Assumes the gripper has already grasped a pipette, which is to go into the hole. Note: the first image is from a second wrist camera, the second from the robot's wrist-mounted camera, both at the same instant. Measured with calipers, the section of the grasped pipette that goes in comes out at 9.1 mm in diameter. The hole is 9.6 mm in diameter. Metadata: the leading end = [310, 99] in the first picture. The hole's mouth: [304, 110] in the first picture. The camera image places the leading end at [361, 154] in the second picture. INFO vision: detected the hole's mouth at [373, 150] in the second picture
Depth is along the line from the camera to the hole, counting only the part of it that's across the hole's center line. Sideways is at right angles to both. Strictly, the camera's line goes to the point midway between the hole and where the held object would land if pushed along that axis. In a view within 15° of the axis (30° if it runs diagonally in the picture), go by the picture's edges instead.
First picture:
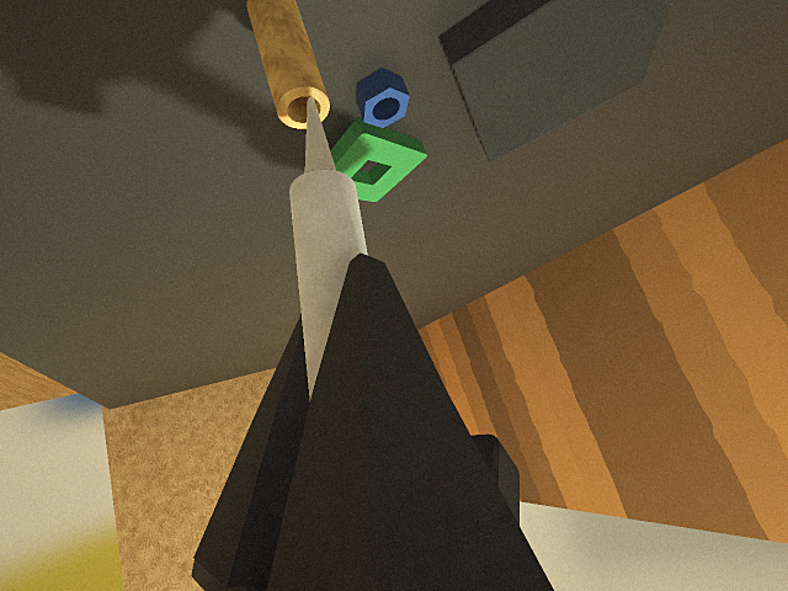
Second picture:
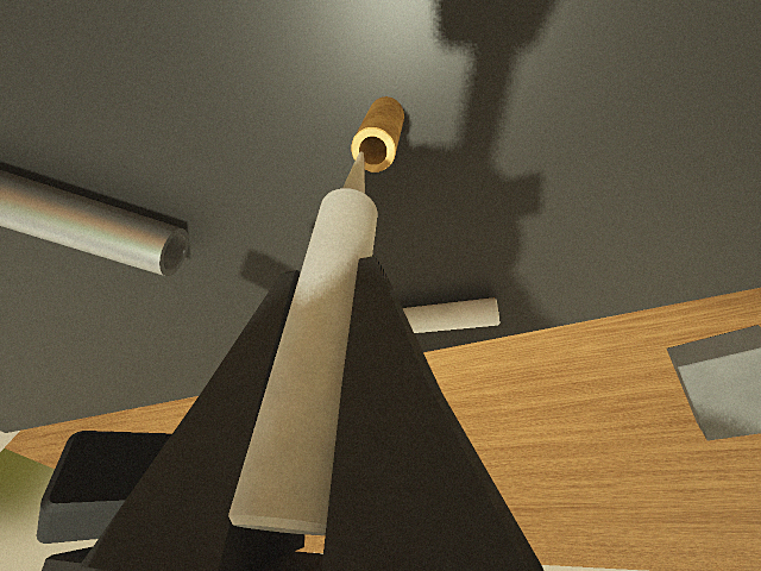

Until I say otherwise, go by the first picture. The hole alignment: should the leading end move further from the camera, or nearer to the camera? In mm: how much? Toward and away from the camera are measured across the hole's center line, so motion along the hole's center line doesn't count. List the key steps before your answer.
The first picture: leading end at [310, 99], hole at [304, 110]
The second picture: leading end at [361, 154], hole at [373, 150]
Let g be the gap along the axis, d the offset away from the first picture's camera, and s the offset to the right in the first picture
s ≈ 2.7 mm
In the first picture it looks -2.0 mm out along the axis: 0.73 g + 0.68 d - 0.01 s = -2.0
In the second picture it looks 2.5 mm out along the axis: 0.38 g - 0.91 d - 0.19 s = 2.5
Solving: g = 0.3 mm, d = -3.2 mm
So: 3.2 mm further
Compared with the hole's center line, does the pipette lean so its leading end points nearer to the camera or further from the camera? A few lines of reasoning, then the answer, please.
If it were straight, the pipette would be seen about 46° from end-on
It's seen about 40° from end-on
Its back end leans 46 - 40 = 6° nearer to the camera, so its leading end points further from the camera
So: Further
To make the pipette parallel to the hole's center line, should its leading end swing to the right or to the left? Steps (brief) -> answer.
Leading end at [310, 99]
50 mm back along its center line: [332, 261]
If it were straight, that would be at [362, 263]
The difference has a component of 27.1 px to the left
At about 4.23 px/mm, that's 27.1 / 4.23 = 6.4 mm
Its back end leans asin(6.4 / 50) = 7° that way, so its leading end points to the right
So: Left
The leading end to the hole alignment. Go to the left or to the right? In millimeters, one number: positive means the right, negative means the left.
-2.7
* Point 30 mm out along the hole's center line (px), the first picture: [332, 201]
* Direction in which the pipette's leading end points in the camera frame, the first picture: [-0.18, -0.93, 0.33]
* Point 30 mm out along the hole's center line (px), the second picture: [357, 191]
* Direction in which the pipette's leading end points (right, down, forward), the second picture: [0.08, -0.78, 0.62]
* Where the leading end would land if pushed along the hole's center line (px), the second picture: [361, 154]
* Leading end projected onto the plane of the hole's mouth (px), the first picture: [310, 99]
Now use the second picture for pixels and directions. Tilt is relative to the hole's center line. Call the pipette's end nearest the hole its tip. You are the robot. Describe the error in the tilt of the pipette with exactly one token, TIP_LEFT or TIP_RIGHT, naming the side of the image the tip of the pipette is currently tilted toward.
TIP_LEFT
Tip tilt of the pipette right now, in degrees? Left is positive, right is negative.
+6°
